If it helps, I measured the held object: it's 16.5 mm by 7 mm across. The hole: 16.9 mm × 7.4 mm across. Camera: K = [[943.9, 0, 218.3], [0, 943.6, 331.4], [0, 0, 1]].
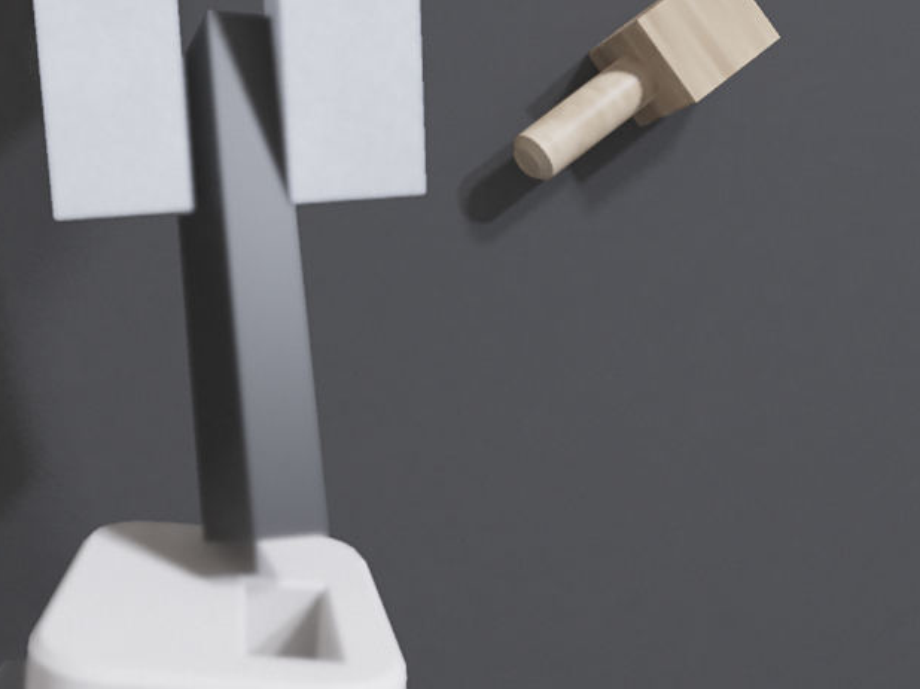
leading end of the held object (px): [261, 539]
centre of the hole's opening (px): [287, 615]
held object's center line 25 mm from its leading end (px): [238, 289]
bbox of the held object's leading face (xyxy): [203, 535, 328, 542]
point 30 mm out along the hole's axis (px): [315, 265]
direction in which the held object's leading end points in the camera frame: [0.08, 0.98, -0.20]
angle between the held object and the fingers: 20°
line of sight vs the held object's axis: 89°
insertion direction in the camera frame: [-0.07, 0.99, 0.08]
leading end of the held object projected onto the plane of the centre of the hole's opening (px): [259, 571]
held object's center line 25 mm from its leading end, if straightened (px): [281, 281]
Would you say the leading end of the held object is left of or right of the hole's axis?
left
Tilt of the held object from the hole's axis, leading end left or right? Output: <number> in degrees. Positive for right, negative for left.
10
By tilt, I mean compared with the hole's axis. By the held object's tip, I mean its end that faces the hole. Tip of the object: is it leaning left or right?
Right.
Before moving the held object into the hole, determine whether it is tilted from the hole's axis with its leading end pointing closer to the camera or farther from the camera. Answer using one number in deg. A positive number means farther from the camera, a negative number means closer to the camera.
-15
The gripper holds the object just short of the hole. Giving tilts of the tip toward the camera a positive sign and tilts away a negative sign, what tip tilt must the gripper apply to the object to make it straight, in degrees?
-15°
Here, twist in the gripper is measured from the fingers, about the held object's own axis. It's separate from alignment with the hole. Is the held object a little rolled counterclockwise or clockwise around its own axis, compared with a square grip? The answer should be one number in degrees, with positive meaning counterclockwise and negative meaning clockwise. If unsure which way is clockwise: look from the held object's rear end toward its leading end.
15
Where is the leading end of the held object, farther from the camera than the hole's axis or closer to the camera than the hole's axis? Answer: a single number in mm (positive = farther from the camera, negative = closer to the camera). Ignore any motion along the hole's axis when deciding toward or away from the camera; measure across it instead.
10.6
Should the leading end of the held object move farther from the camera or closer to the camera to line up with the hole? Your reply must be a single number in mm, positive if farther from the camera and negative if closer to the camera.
-10.6
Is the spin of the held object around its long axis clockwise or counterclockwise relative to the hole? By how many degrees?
19° counterclockwise
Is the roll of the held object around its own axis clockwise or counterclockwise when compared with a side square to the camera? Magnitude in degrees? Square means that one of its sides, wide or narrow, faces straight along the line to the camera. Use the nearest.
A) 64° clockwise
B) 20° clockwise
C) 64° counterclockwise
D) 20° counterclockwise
D
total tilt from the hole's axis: 18°
